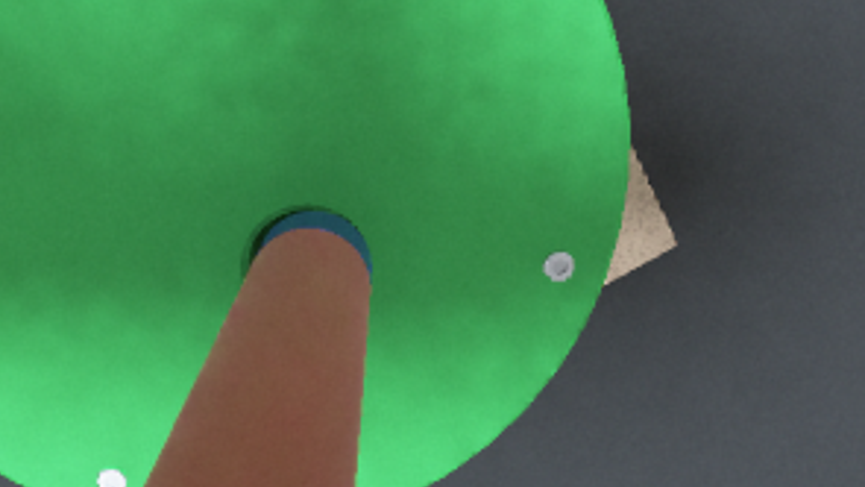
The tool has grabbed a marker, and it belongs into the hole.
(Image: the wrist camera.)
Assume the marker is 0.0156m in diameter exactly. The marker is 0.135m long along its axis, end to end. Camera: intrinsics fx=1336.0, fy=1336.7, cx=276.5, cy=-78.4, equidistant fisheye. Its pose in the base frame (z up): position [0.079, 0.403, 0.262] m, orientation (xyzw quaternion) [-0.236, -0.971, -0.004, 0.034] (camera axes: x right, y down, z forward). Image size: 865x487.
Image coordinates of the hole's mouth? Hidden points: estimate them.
(305, 267)
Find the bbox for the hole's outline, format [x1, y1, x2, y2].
[248, 212, 363, 321]
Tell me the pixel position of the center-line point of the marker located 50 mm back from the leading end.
(286, 371)
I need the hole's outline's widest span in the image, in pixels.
116 px
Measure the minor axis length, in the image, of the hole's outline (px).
109 px
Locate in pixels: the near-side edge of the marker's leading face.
(311, 217)
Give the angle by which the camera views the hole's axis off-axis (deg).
16 deg
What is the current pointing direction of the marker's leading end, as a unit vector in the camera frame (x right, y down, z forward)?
[0.08, 0.04, 1.00]
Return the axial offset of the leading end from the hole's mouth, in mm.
2.4 mm
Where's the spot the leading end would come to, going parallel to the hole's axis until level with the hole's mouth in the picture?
(314, 260)
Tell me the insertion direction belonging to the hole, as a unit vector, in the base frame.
[-0.08, 0.00, -1.00]
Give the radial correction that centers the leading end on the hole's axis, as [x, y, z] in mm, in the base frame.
[1.5, 0.3, -0.1]
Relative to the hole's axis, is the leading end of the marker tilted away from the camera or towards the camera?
away
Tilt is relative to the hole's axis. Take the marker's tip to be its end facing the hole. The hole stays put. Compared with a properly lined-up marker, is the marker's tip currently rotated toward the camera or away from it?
The tip is rotated 4° away from the camera.
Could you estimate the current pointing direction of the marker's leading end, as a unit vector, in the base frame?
[-0.12, 0.10, -0.99]
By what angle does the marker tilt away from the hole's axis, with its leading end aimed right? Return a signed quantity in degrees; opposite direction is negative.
+5
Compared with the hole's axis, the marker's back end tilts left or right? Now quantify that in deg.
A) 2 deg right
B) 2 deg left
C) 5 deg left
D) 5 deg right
C
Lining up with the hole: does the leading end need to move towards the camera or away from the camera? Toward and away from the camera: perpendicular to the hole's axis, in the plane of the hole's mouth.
away
